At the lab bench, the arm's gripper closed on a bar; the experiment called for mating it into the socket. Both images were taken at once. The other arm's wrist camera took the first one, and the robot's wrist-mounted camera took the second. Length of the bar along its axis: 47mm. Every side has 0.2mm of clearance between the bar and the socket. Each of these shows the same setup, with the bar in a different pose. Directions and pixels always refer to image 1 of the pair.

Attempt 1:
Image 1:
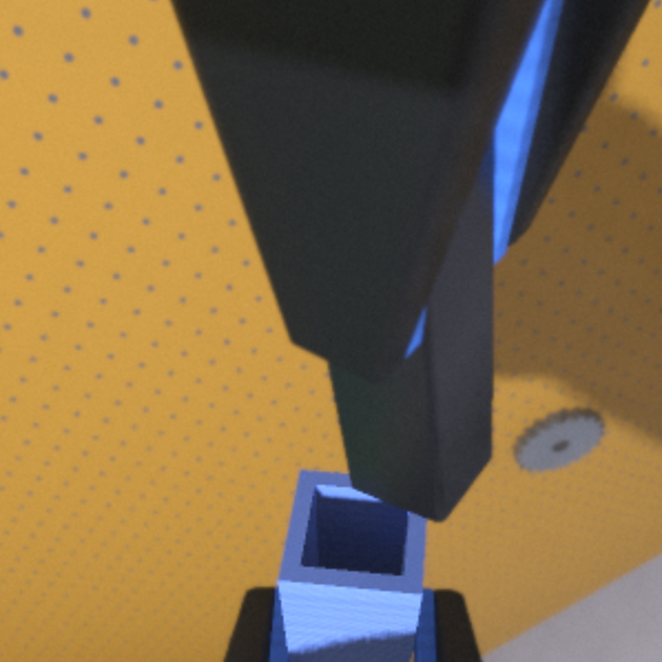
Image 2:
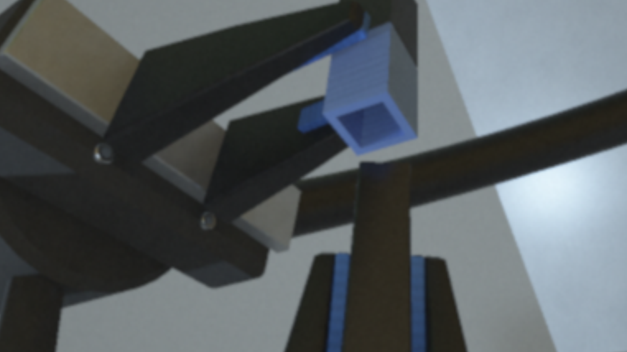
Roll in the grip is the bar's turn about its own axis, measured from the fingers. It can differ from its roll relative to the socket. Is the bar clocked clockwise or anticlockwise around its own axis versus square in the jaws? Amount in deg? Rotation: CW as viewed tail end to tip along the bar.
0°

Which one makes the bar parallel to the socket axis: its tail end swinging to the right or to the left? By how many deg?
9° right

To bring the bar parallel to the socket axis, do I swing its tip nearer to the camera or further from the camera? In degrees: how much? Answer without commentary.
5° further

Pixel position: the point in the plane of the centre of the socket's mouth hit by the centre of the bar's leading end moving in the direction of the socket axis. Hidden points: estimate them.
[413, 530]

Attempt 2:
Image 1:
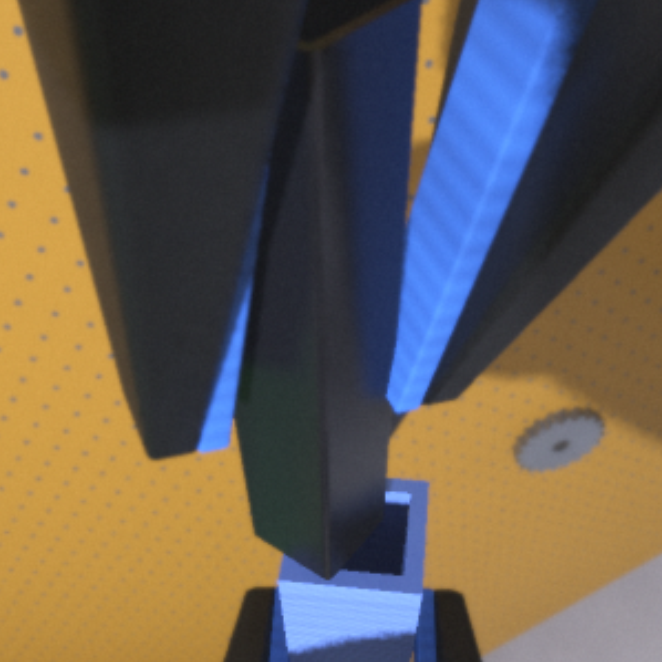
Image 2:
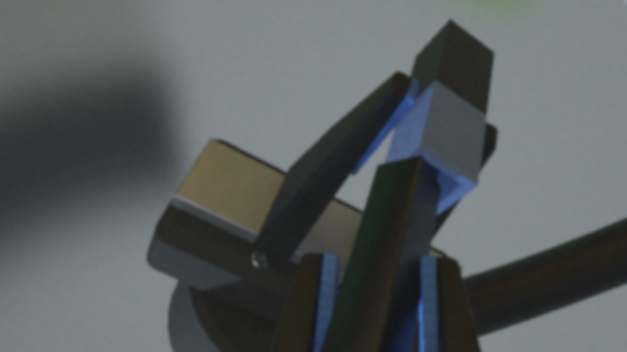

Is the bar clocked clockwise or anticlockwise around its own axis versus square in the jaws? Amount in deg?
29° anticlockwise

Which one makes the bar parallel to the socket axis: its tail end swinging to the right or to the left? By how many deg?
0°

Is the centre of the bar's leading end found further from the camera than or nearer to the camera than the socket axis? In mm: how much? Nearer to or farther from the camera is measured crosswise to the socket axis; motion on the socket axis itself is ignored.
0.2 mm further

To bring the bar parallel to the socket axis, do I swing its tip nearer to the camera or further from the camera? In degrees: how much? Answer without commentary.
0°

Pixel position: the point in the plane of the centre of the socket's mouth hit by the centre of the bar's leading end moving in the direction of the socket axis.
[319, 526]

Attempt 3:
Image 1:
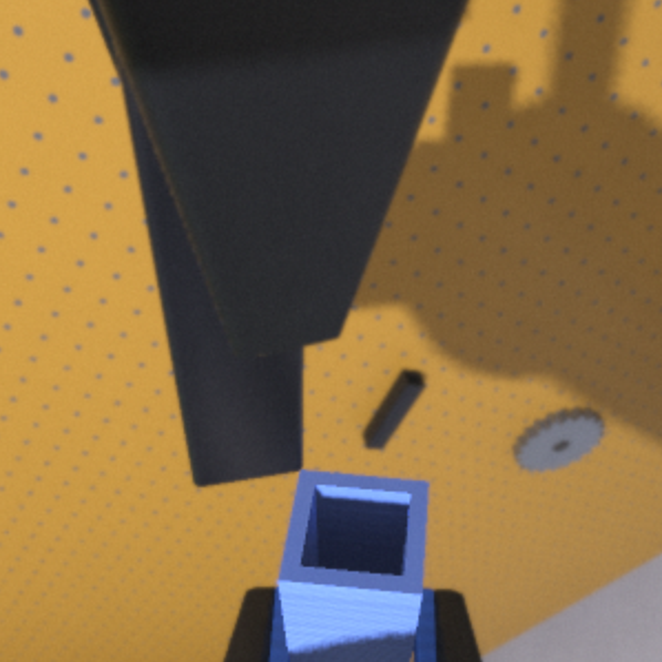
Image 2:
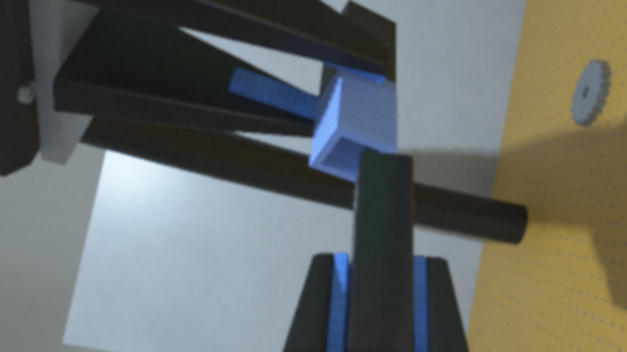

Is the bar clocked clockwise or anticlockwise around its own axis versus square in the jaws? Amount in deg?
7° clockwise

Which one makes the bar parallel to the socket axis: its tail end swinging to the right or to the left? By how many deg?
3° left

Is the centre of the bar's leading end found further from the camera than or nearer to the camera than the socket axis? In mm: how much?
4.0 mm further

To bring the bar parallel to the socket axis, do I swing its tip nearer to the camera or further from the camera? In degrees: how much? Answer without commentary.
0°

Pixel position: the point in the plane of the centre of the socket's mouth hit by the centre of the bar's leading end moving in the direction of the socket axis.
[252, 505]

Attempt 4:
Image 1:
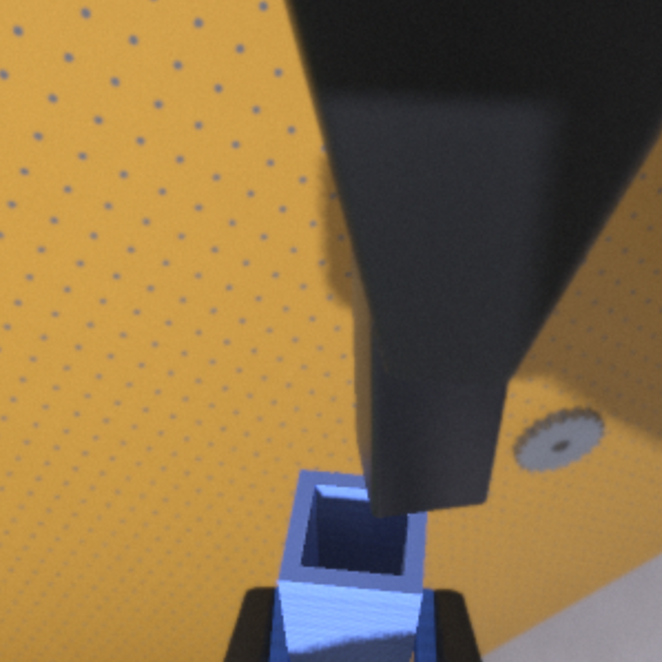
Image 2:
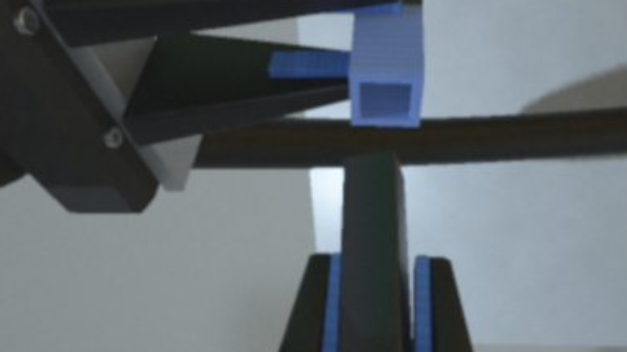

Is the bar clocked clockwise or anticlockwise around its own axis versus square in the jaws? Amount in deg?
15° anticlockwise

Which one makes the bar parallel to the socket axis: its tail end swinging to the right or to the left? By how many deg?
2° right

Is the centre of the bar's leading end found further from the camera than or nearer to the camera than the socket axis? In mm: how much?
1.9 mm nearer

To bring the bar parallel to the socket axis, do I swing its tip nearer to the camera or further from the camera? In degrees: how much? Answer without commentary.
2° further

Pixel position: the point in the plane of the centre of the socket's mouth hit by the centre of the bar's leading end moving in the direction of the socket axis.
[408, 547]
